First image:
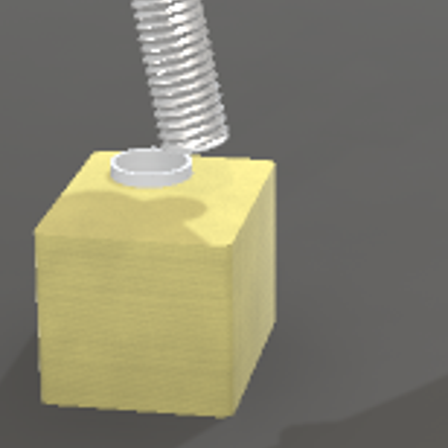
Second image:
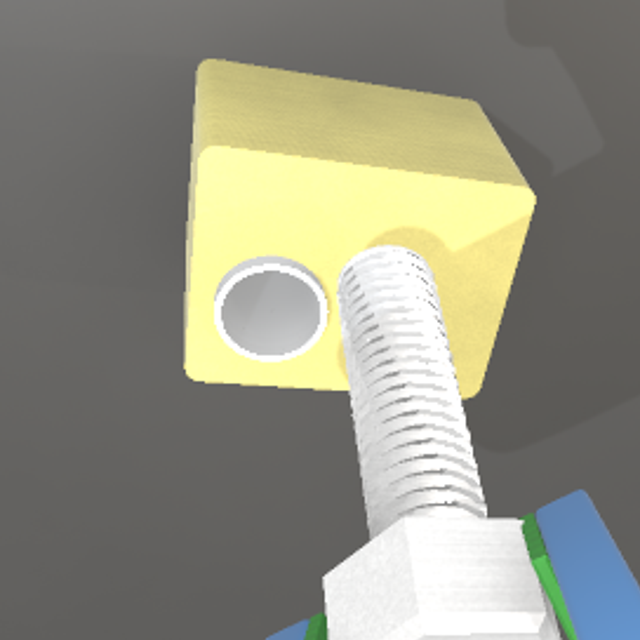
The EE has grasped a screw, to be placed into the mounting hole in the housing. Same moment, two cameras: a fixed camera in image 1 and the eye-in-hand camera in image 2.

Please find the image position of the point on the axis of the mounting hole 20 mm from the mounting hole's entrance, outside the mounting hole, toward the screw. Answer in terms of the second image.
[278, 367]
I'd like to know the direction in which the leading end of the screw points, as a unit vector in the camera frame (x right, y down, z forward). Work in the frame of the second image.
[-0.15, -0.77, 0.62]
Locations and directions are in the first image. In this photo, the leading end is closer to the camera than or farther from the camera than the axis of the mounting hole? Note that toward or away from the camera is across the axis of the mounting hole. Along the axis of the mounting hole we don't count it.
Closer
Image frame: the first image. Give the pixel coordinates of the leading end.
[195, 143]
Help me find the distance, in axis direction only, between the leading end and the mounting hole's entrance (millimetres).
13 mm
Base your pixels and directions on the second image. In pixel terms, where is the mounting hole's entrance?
[271, 314]
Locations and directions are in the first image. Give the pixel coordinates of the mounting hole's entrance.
[151, 161]
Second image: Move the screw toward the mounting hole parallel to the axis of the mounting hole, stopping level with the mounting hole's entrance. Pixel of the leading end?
[375, 250]
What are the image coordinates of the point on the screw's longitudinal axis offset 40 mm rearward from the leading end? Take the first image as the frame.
[167, 7]
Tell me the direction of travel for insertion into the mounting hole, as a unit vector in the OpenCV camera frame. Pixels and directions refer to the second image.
[-0.19, -0.64, 0.74]
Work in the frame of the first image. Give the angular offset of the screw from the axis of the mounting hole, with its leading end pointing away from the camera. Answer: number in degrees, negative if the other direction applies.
-2
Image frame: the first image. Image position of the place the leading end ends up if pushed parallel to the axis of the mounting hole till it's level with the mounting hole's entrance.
[196, 187]
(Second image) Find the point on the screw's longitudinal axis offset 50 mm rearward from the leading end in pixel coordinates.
[419, 476]
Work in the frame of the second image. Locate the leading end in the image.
[384, 282]
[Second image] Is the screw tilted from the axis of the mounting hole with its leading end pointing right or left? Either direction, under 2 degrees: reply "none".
Right
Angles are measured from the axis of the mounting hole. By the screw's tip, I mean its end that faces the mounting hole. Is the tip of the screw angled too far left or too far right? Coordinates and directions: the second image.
Too far right
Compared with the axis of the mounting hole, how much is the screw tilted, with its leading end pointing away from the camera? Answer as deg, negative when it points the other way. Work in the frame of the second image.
-10
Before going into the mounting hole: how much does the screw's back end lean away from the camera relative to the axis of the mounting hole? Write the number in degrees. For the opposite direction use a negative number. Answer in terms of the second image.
10
